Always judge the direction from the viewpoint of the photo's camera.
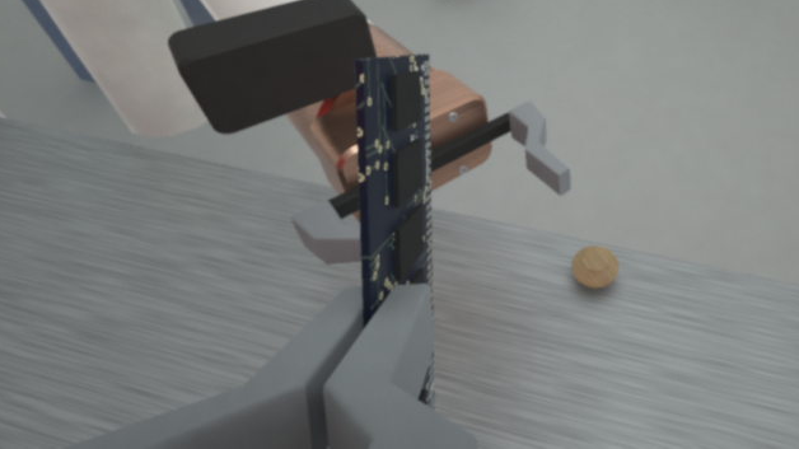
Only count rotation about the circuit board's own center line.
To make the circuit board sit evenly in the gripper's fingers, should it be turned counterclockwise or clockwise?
Counterclockwise
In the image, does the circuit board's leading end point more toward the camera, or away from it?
Away
